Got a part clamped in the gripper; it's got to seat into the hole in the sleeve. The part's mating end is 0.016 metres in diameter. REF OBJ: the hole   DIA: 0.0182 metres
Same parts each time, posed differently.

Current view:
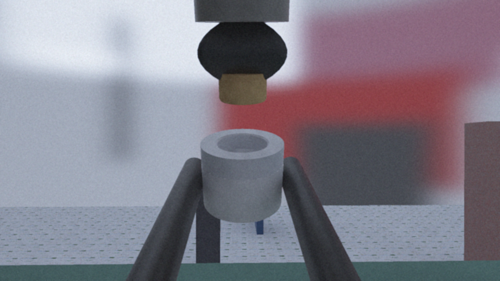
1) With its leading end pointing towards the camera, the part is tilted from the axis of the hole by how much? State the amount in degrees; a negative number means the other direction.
0
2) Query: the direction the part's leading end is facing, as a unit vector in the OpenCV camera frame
[0.00, 0.93, 0.36]
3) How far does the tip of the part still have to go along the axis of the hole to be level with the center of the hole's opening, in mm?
15.8 mm

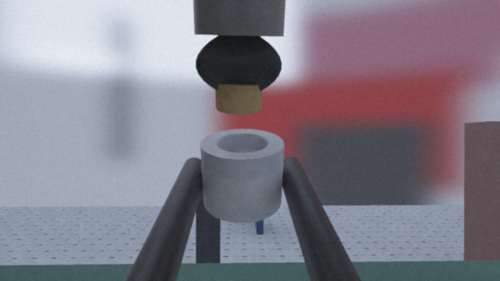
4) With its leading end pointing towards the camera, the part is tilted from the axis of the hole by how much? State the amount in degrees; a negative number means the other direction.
2
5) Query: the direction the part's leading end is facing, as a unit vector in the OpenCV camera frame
[-0.02, 0.94, 0.33]
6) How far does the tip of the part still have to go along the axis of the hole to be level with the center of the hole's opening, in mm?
11.8 mm

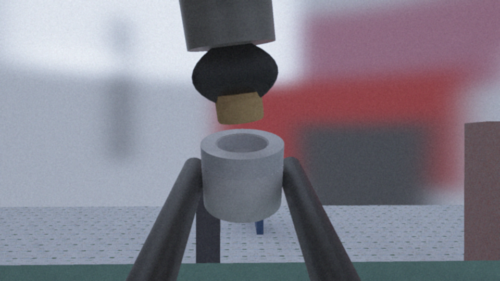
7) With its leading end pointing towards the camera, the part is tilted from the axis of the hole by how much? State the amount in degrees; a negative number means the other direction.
7
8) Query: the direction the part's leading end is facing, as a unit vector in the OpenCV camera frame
[0.12, 0.96, 0.25]
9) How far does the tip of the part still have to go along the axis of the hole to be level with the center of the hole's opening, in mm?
9.0 mm

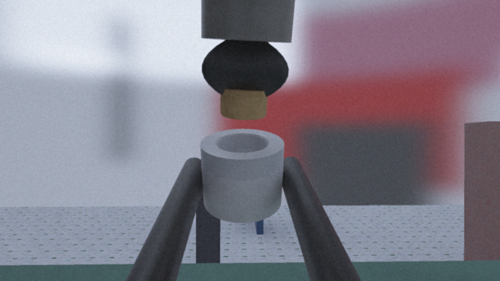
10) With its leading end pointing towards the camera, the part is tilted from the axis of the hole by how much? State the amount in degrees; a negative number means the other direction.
3
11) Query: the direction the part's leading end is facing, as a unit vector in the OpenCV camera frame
[-0.05, 0.95, 0.31]
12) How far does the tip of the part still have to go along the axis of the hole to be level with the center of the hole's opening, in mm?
10.4 mm

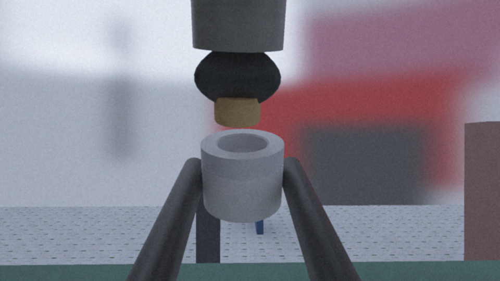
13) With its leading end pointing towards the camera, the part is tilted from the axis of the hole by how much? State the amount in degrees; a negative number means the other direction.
-1
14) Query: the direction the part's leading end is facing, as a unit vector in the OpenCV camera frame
[-0.03, 0.93, 0.38]
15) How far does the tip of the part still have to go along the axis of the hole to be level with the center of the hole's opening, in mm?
8.2 mm

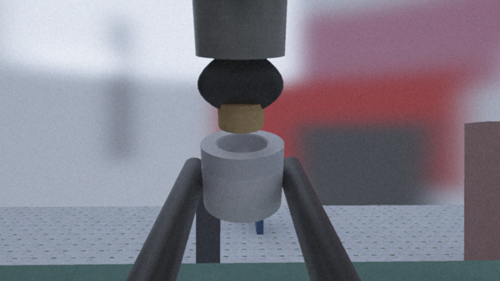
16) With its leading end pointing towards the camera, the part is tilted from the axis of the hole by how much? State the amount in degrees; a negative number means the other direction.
0
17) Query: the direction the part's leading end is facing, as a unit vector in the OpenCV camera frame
[0.00, 0.93, 0.36]
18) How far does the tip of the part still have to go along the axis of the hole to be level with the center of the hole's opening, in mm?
6.0 mm

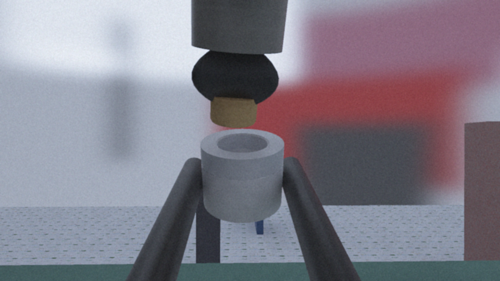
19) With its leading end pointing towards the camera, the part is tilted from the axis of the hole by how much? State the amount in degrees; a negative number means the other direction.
-2
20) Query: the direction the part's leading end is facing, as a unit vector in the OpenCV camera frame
[-0.07, 0.92, 0.39]
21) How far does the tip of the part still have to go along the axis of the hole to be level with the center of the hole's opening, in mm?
8.3 mm

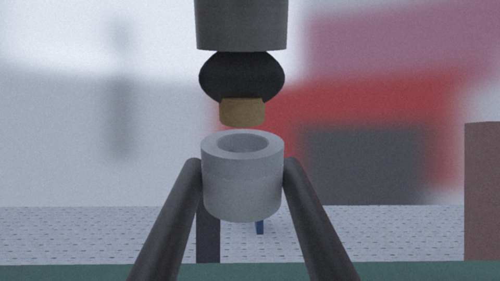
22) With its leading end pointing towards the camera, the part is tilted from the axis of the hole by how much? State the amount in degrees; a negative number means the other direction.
0
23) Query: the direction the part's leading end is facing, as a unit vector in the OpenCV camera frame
[0.00, 0.93, 0.36]
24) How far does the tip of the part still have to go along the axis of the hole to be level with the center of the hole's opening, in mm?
8.0 mm
